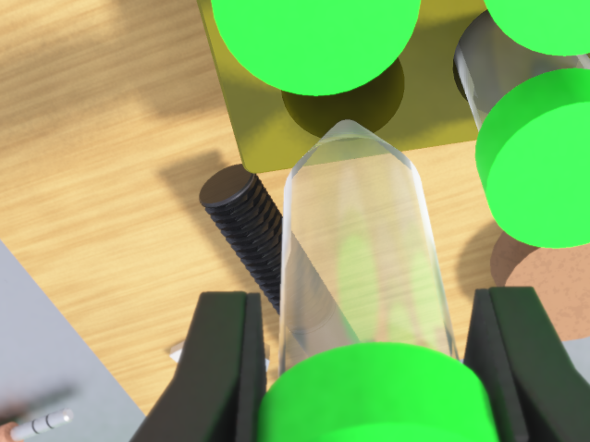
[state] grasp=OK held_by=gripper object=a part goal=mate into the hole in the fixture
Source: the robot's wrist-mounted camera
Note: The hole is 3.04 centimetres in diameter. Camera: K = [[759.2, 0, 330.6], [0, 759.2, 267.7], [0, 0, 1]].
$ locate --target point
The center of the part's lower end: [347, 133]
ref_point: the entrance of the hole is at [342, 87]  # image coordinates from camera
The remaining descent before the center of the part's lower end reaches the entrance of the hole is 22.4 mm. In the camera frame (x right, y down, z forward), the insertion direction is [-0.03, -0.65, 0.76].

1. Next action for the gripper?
It's lined up and straight, so slide it straight in.
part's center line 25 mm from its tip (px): [353, 198]
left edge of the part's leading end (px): [331, 134]
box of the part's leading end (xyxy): [331, 119, 362, 146]
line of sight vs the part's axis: 31°
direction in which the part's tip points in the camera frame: [-0.03, -0.65, 0.76]
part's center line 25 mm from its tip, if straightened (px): [352, 198]
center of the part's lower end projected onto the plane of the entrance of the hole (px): [342, 86]
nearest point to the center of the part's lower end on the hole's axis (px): [347, 134]
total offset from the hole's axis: 0.03 cm
